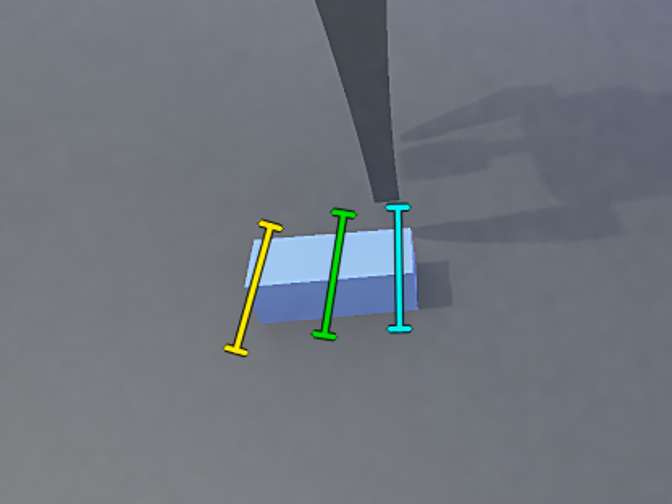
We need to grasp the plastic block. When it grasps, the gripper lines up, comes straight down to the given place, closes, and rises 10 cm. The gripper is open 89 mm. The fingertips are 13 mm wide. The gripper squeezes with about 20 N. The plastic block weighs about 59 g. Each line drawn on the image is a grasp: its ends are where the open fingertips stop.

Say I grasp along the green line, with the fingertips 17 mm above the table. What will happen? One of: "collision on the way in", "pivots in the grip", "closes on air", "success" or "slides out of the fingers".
success
